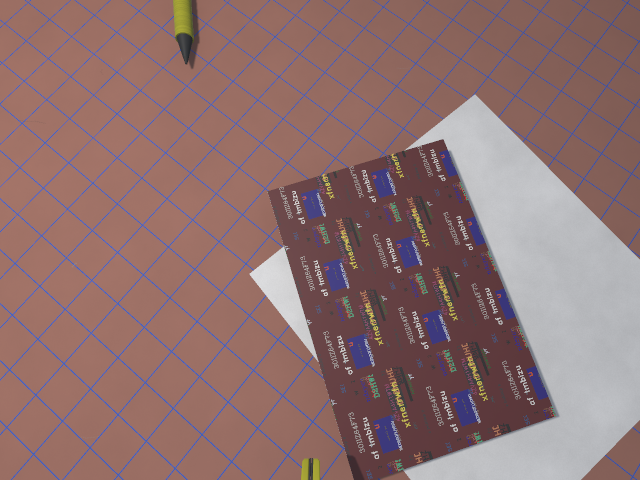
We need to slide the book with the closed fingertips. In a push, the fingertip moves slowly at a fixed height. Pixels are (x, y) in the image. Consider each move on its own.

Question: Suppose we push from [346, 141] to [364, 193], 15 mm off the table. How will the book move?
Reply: It slides along with almost no turn.

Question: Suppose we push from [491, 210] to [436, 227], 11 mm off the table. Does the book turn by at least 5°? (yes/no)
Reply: yes

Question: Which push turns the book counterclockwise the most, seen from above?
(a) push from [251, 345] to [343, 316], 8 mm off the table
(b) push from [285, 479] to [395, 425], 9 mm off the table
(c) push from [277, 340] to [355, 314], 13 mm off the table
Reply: (b)

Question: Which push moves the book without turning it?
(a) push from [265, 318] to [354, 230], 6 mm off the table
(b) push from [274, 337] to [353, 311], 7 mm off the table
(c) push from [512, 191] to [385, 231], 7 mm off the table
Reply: (b)

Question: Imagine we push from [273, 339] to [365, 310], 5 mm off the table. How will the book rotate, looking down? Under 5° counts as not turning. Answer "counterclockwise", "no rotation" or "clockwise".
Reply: no rotation
